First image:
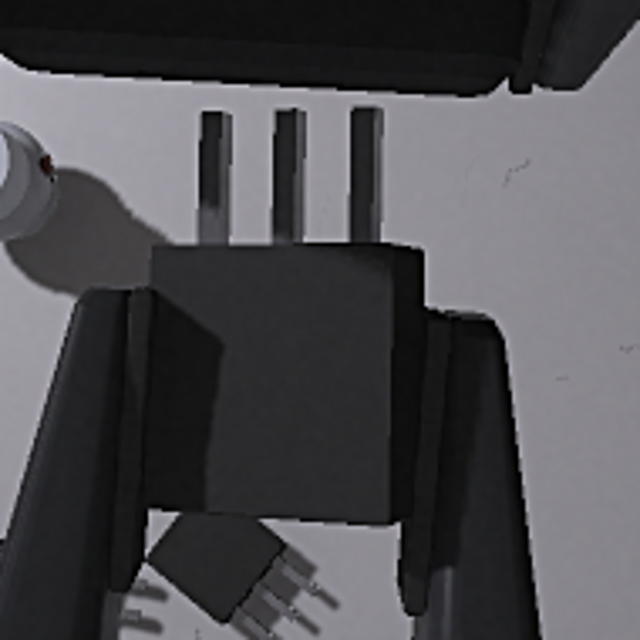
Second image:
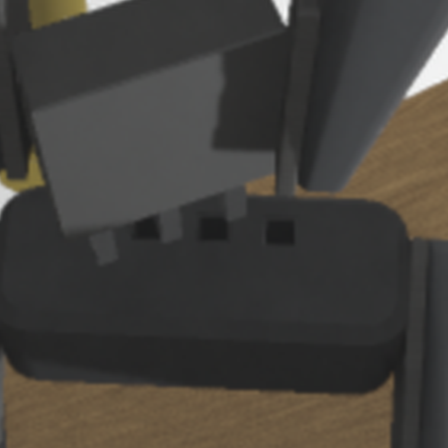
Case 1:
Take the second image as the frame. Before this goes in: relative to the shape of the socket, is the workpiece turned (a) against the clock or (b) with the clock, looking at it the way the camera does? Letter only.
a
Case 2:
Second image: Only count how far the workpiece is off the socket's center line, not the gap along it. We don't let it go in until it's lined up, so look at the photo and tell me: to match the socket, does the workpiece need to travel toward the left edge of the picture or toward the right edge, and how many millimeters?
Toward the right edge, 5.3 mm
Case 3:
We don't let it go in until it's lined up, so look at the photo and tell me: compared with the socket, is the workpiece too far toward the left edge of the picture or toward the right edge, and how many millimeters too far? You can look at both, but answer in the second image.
Toward the left edge, 5.3 mm
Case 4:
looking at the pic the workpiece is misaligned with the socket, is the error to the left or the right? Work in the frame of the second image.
to the left
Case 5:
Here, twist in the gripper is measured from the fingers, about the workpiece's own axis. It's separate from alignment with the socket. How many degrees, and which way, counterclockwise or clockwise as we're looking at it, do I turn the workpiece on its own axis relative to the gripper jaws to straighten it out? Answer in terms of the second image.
23 degrees clockwise
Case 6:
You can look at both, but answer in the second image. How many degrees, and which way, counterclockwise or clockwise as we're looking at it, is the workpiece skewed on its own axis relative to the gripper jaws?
23 degrees counterclockwise
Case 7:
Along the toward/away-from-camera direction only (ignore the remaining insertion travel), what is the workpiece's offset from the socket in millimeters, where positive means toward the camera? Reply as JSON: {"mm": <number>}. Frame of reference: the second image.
{"mm": 2.4}
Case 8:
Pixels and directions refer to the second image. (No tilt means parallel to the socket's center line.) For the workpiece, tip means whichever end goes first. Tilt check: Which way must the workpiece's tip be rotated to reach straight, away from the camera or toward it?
The tip must be rotated 2° toward the camera.
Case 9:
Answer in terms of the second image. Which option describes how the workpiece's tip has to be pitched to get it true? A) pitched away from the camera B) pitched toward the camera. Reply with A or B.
B
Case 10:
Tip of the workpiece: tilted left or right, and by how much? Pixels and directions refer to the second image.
Right by 2°
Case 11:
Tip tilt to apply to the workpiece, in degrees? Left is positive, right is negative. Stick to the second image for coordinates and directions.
+2°
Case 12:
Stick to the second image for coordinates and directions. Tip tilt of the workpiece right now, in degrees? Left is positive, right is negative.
-2°
